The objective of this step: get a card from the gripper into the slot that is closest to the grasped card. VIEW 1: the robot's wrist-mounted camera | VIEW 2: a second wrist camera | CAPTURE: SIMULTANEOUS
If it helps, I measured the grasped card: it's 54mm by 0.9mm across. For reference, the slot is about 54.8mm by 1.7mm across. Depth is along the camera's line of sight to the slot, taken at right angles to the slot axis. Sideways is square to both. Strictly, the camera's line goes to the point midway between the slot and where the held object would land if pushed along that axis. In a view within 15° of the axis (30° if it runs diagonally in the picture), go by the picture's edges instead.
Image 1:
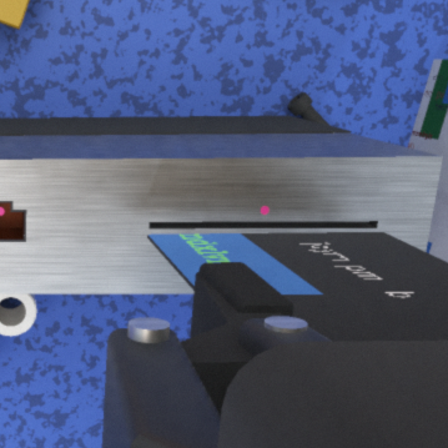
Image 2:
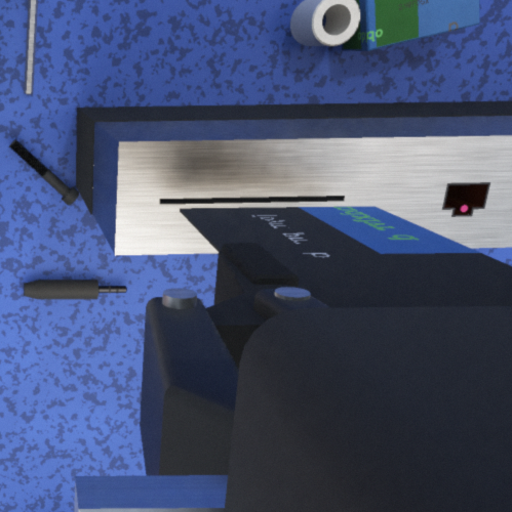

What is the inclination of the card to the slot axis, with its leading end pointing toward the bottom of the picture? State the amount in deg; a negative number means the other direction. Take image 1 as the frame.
-1
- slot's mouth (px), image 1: [262, 225]
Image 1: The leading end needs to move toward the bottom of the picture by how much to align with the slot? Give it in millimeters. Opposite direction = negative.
0.1
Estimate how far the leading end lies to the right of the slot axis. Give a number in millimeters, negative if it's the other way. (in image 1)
-2.9
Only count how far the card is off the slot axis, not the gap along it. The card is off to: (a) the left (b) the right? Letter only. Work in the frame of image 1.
a
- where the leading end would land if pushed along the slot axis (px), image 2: [262, 200]
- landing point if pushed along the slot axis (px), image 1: [250, 224]
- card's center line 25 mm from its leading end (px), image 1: [304, 261]
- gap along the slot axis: 12.0 mm
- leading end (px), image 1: [264, 234]
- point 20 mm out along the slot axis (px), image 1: [288, 242]
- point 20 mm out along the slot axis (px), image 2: [276, 214]
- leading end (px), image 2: [276, 208]
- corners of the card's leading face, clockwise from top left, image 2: [184, 208], [369, 206], [368, 209], [184, 211]
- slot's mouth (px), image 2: [252, 199]
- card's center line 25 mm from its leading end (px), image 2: [309, 228]
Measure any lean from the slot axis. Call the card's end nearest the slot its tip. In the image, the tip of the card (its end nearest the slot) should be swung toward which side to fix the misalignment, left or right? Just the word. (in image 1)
right
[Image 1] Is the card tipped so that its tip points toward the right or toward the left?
Its tip points toward the left.
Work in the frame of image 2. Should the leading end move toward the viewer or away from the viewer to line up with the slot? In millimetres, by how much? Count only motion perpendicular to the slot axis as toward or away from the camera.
2.5 mm toward
